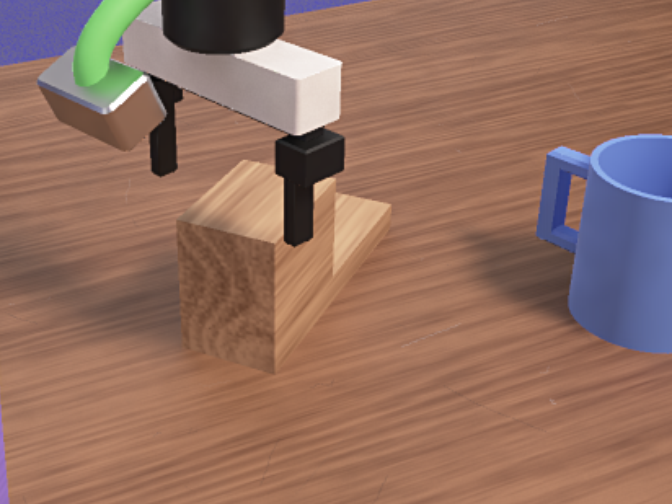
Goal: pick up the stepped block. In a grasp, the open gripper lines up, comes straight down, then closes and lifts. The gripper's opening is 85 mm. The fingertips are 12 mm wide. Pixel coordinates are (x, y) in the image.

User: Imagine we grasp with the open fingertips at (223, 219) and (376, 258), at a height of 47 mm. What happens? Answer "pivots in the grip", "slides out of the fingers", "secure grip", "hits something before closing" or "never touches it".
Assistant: secure grip
